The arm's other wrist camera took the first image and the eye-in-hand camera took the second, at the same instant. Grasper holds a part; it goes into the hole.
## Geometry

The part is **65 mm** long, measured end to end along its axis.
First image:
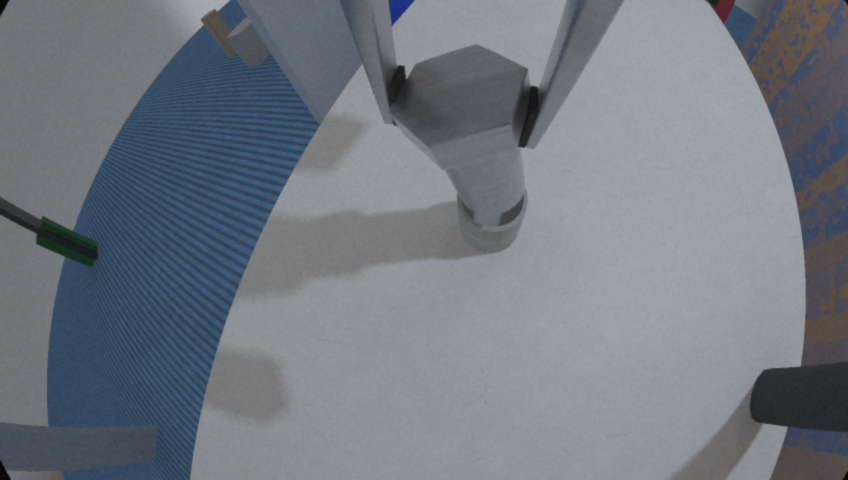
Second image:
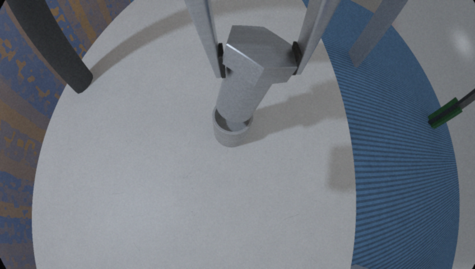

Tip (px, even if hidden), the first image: (491, 185)
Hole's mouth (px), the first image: (492, 197)
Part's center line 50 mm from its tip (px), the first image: (467, 117)
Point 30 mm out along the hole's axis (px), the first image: (495, 165)
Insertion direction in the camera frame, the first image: [0.15, 0.33, 0.93]
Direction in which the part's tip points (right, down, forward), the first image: [0.34, 0.31, 0.89]
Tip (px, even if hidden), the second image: (234, 106)
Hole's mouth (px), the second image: (232, 114)
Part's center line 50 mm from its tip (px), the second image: (255, 62)
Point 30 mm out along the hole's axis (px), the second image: (234, 95)
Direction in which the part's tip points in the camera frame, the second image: [-0.27, 0.42, 0.87]
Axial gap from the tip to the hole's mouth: 12.9 mm
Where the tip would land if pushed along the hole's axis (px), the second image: (233, 114)
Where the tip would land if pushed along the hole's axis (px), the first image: (490, 198)
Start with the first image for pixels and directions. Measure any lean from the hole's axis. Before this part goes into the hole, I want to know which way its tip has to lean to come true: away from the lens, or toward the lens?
Toward the lens
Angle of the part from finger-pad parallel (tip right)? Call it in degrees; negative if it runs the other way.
18
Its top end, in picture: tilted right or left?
left
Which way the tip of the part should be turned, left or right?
It should be turned to the left.
